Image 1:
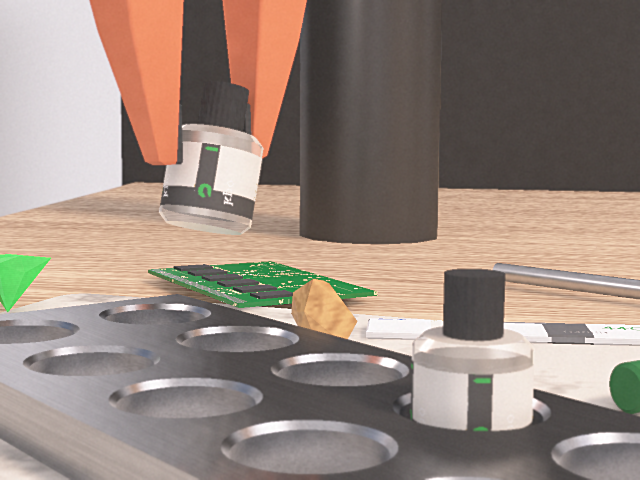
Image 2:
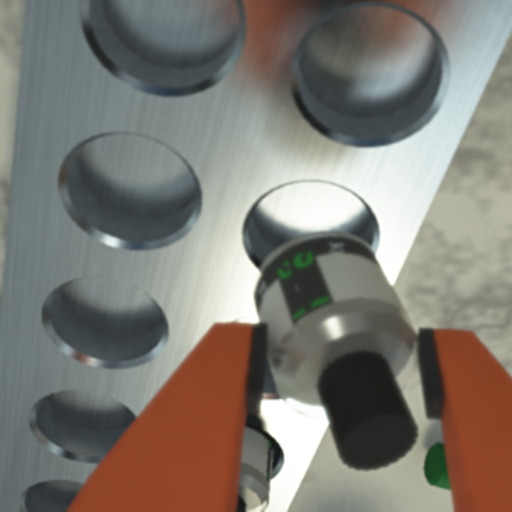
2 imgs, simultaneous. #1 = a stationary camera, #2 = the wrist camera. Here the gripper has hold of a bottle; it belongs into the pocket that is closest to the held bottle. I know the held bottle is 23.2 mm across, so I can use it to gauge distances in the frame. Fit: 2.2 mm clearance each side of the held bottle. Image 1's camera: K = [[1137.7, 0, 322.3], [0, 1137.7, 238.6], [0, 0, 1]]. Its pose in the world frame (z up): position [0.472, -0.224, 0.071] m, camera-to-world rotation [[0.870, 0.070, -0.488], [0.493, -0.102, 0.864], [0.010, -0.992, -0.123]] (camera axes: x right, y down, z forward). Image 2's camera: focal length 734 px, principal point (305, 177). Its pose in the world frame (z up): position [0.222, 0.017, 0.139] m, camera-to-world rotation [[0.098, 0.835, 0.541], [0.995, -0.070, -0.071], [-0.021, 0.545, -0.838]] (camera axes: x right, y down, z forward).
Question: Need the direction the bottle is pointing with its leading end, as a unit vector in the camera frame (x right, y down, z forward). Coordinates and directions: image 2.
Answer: [-0.24, -0.52, 0.82]

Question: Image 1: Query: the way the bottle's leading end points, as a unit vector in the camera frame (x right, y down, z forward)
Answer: [-0.15, 0.98, -0.10]

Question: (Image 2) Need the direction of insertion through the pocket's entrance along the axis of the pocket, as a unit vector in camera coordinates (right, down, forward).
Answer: [0.02, -0.55, 0.84]

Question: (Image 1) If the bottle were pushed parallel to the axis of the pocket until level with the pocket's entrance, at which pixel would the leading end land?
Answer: (204, 331)

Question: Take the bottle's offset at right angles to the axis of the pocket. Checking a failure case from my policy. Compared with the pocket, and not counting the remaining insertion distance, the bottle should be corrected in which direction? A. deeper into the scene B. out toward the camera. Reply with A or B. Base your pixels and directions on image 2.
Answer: A

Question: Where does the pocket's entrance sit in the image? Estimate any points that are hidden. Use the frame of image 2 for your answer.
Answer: (311, 238)

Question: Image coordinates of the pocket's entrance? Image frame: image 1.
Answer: (237, 338)

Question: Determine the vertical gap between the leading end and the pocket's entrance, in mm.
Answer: 26.3 mm

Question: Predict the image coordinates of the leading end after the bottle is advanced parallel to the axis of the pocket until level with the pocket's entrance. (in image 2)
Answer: (315, 193)

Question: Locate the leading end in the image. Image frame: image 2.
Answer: (314, 277)

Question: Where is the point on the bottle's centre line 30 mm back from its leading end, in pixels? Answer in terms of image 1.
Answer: (222, 111)

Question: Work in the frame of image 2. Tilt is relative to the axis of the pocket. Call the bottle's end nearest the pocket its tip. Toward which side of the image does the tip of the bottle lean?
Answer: Left

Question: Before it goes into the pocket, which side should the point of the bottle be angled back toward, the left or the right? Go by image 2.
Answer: It should be angled back toward the right.

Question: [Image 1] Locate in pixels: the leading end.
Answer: (203, 228)

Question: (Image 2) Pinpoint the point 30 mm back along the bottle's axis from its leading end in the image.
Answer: (365, 408)

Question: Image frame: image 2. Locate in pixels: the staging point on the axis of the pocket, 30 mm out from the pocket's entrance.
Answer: (308, 338)

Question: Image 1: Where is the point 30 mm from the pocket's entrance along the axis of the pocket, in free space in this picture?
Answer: (237, 216)

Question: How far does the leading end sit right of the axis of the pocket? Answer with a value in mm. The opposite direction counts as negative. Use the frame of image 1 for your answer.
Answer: -8.3
